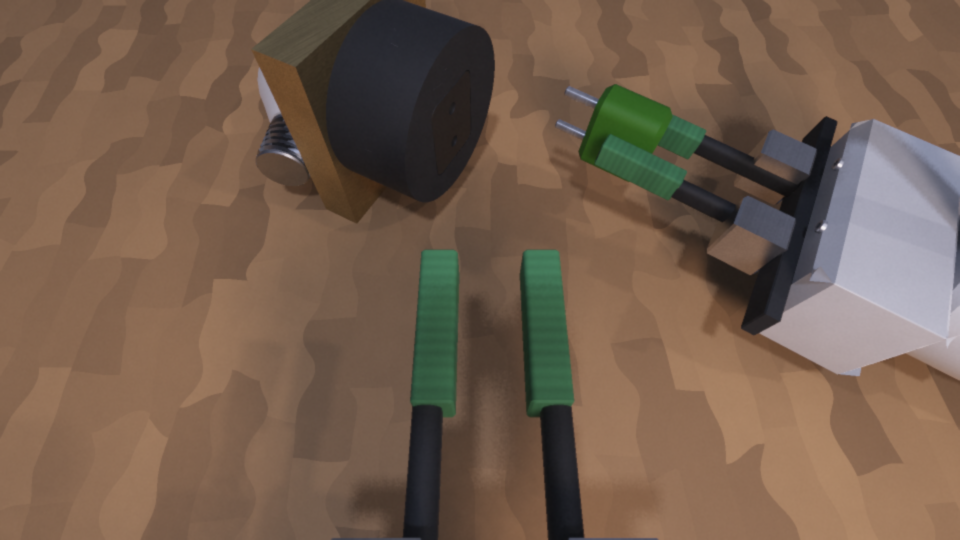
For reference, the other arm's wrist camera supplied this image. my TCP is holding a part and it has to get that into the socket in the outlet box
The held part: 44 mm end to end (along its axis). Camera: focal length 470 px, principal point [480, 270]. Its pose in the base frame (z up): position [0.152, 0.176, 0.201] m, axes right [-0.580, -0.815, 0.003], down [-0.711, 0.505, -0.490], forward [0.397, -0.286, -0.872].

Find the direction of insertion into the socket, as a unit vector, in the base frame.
[0.90, 0.44, 0.00]
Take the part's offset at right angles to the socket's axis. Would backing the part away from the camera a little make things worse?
Yes
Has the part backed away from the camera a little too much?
Yes
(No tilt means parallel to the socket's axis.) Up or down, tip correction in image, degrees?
Down 4°
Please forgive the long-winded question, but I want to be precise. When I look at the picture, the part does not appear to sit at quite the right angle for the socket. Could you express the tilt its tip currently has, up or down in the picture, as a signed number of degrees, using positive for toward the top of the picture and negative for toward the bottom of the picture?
+4°
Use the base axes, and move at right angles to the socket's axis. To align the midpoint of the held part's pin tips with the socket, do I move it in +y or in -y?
+y
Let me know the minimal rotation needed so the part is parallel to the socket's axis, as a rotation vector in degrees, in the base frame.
[-2, 4, 1]
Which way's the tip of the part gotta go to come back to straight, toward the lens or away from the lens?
Away
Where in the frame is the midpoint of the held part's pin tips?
[561, 107]
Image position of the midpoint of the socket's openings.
[453, 125]
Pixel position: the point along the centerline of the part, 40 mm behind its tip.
[644, 145]
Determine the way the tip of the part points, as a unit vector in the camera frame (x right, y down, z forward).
[-0.87, -0.47, 0.17]
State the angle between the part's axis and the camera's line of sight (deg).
80°
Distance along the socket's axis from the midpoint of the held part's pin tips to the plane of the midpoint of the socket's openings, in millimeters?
38 mm
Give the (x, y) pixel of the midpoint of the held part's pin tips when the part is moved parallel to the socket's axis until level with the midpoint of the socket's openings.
[485, 79]
